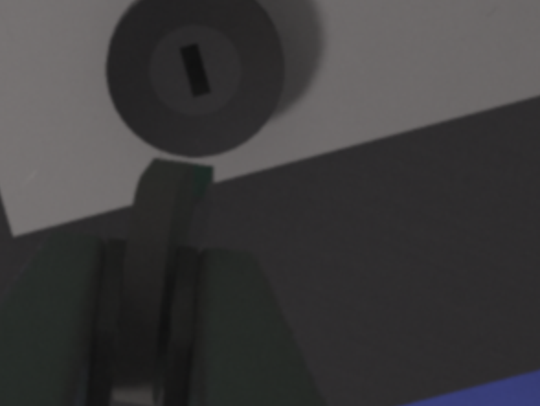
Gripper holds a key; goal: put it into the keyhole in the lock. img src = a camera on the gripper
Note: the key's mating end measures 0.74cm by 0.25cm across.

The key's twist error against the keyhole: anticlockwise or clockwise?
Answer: The twist error is clockwise.
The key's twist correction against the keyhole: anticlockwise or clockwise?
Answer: The twist correction is anticlockwise.
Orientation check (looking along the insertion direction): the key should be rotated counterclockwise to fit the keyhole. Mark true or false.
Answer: True
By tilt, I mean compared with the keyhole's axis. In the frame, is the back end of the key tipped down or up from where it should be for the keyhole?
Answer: up
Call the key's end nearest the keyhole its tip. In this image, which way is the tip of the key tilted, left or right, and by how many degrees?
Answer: Right, 7 degrees
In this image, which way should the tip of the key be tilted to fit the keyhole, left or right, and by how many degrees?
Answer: Left, 7 degrees
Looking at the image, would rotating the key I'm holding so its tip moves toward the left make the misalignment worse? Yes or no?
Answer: No
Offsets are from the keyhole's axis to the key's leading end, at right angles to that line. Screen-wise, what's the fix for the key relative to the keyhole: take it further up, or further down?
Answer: Take it further up on the screen.
